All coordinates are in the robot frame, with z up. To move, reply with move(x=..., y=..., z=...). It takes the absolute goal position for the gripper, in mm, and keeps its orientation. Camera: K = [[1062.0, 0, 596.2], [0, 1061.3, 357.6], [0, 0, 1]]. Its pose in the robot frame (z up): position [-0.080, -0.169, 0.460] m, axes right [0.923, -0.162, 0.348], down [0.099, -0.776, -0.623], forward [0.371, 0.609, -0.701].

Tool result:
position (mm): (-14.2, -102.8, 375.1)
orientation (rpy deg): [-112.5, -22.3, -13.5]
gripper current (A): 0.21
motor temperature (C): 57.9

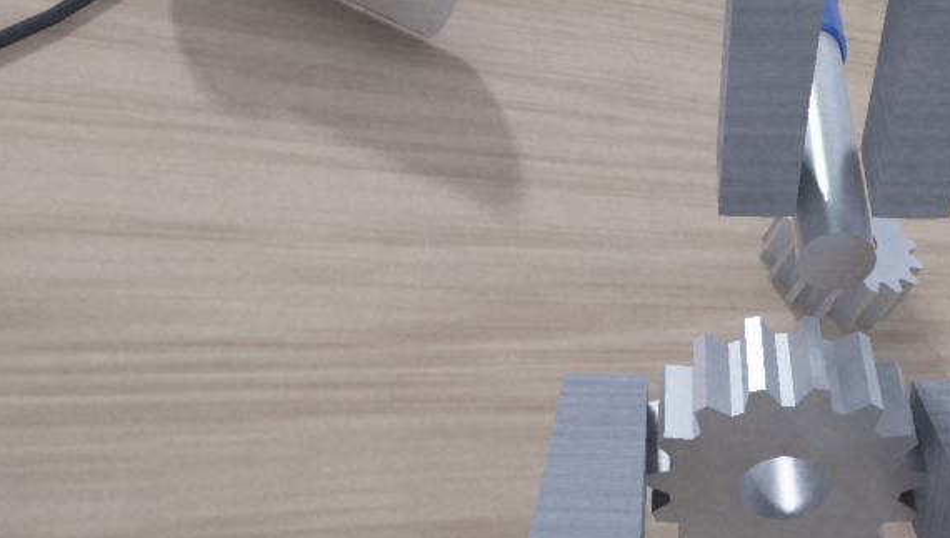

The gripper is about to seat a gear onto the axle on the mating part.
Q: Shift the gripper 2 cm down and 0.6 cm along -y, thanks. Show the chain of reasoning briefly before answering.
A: Now at (-14.2, -102.8, 375.1)
Move by (0.0, -6.0, -20.0)
x: -14.2 + 0.0 = -14.2
y: -102.8 - 6.0 = -108.8
z: 375.1 - 20.0 = 355.1
=> move(x=-14.2, y=-108.8, z=355.1)
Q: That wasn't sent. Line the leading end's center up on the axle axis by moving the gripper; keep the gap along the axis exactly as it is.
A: move(x=-9.5, y=-104.0, z=383.6)
